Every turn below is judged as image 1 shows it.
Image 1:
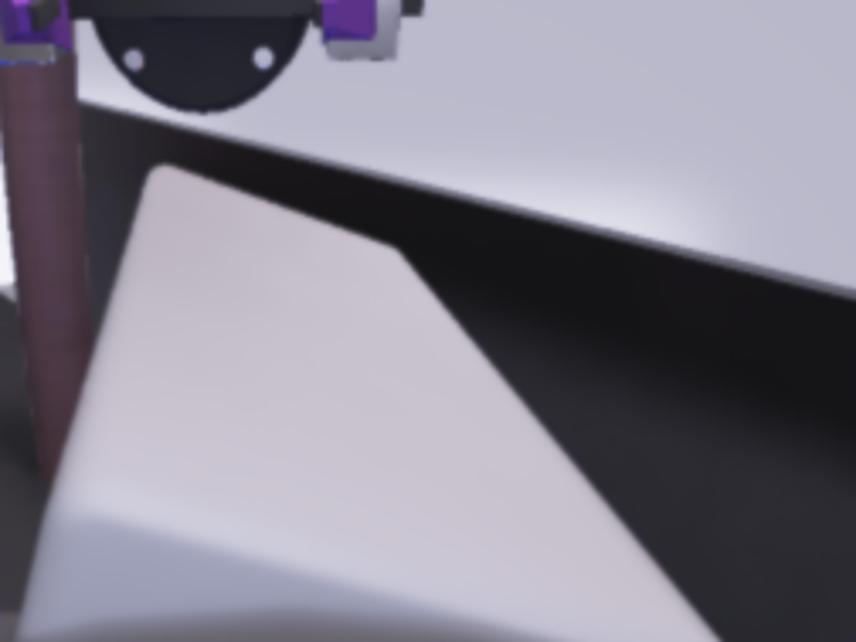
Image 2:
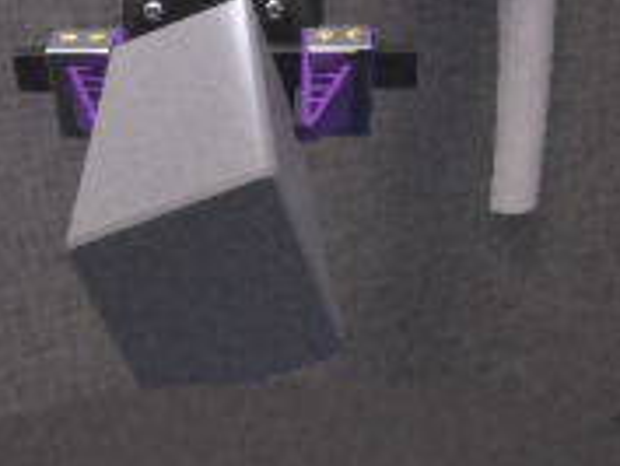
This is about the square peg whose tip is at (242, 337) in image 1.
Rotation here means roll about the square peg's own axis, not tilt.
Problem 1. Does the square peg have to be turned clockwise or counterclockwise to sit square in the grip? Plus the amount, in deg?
counterclockwise, 19°
